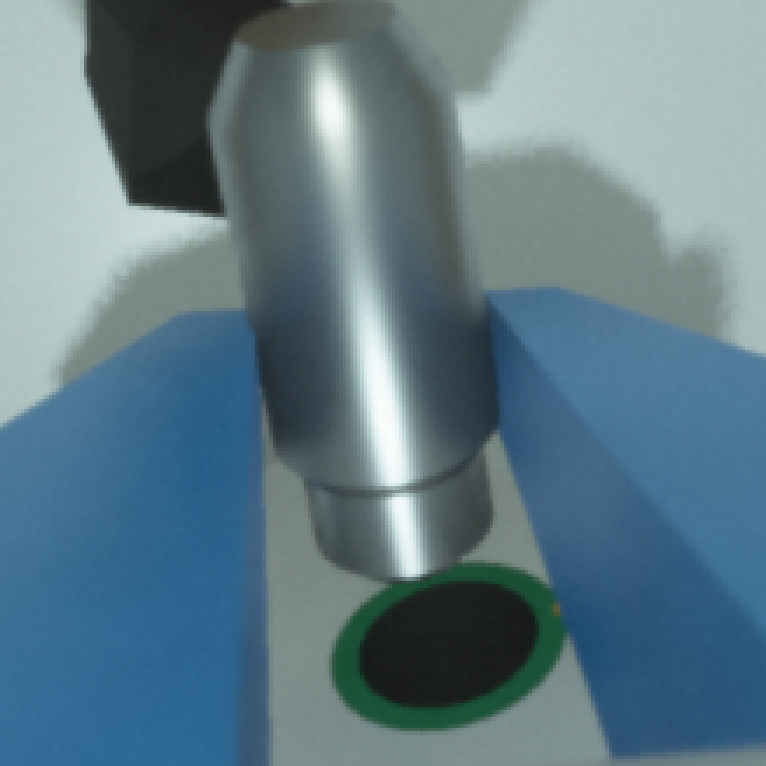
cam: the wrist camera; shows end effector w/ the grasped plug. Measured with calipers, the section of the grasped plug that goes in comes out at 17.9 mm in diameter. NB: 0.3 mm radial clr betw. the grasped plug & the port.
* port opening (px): (447, 641)
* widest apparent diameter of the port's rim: 184 px
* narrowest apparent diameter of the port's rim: 122 px
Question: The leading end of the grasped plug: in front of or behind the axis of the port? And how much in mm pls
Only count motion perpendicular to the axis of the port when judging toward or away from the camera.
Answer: 2.7 mm behind
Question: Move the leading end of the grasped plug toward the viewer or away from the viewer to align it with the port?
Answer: toward
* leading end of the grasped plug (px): (407, 543)
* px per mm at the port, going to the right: 10.0
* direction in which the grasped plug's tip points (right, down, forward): [0.17, 0.93, 0.32]
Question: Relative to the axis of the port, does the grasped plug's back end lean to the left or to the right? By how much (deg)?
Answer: 6° right
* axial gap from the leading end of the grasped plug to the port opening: 10.3 mm
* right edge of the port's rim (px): (535, 614)
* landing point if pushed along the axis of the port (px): (432, 627)
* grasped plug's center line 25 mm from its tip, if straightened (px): (343, 325)
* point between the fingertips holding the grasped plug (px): (371, 350)
